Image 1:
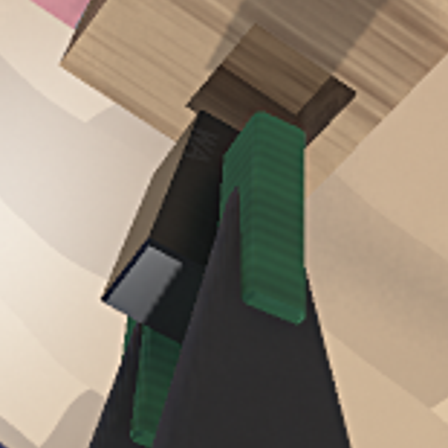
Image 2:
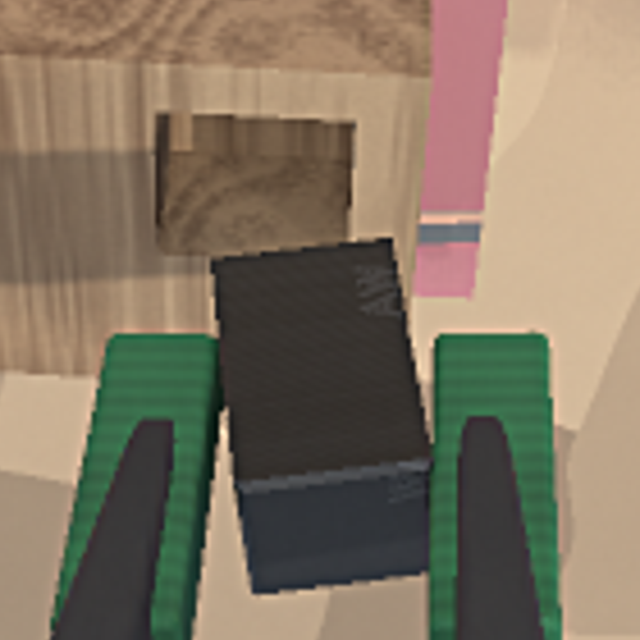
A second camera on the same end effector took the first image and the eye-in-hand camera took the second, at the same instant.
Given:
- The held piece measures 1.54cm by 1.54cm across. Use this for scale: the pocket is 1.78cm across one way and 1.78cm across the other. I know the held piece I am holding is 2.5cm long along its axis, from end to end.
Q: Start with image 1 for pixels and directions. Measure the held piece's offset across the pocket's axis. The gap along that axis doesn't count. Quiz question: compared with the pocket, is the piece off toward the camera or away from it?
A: Away from it
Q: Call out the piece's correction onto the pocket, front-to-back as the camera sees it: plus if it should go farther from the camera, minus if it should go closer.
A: -4.2 mm
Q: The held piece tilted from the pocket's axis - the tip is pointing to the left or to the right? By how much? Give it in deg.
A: 4 deg right
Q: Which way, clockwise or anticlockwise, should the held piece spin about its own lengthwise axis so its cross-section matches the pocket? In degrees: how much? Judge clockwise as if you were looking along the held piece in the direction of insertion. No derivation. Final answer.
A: 5 deg clockwise
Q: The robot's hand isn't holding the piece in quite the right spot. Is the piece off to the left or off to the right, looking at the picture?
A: It's off to the left.
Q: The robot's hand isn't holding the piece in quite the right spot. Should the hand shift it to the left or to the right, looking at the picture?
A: It should shift it to the right.
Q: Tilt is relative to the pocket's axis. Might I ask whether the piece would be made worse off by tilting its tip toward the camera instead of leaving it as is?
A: Yes
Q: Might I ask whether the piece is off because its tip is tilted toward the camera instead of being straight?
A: Yes
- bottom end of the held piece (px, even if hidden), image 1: [226, 167]
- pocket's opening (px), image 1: [270, 99]
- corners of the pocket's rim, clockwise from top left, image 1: [255, 22], [358, 92], [285, 170], [185, 105]
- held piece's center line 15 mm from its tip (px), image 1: [197, 246]
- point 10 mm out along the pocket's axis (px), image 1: [261, 140]
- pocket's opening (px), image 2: [253, 190]
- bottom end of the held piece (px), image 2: [306, 303]
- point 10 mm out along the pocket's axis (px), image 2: [245, 269]
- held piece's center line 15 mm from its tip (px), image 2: [325, 438]
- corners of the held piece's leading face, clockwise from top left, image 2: [217, 257], [384, 237], [390, 346], [233, 365]
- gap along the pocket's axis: 12.0 mm
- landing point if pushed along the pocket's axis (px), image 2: [312, 207]
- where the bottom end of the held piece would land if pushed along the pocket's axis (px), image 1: [239, 117]
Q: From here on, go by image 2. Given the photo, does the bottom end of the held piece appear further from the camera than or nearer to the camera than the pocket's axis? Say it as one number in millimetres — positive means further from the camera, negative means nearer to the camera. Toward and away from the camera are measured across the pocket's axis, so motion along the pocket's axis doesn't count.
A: 1.6
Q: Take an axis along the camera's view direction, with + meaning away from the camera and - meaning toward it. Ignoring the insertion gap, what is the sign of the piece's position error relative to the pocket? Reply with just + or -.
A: +
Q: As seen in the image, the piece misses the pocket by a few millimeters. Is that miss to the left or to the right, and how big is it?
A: To the right, 5.5 mm
